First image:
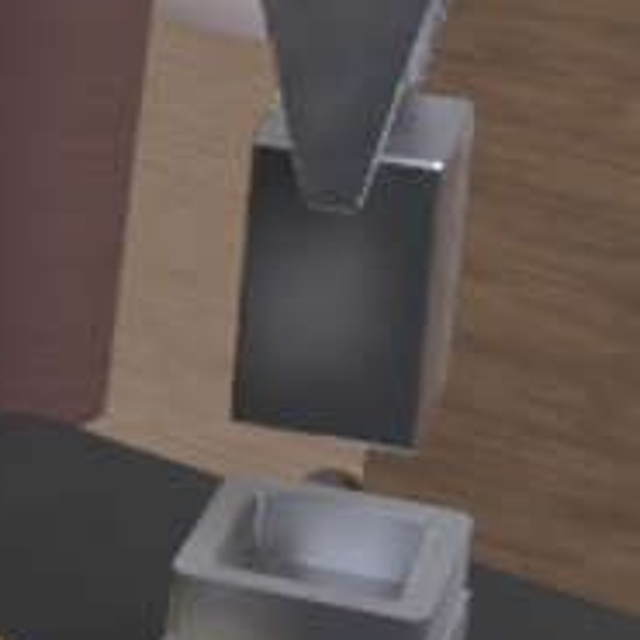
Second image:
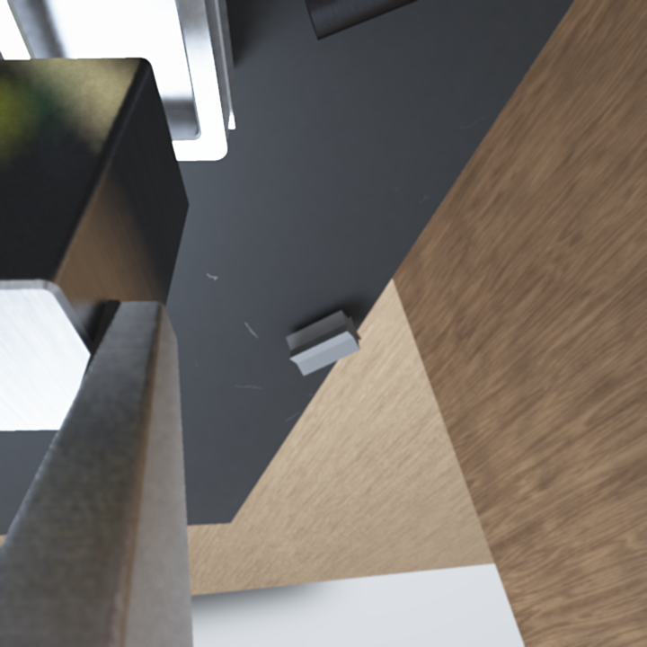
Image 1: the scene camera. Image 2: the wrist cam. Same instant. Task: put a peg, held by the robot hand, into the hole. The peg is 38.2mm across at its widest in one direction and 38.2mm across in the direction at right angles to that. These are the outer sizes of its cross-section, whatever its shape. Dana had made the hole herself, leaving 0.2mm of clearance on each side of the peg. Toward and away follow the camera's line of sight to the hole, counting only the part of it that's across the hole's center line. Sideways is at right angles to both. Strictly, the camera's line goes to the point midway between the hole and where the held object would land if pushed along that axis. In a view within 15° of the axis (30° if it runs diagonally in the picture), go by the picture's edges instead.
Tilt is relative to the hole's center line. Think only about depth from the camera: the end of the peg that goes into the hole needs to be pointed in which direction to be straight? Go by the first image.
Toward the camera

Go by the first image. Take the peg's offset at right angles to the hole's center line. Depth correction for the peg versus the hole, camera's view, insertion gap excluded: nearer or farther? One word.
nearer

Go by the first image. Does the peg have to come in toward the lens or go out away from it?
in

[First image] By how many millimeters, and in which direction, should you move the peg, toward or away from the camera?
1.0 mm toward the camera
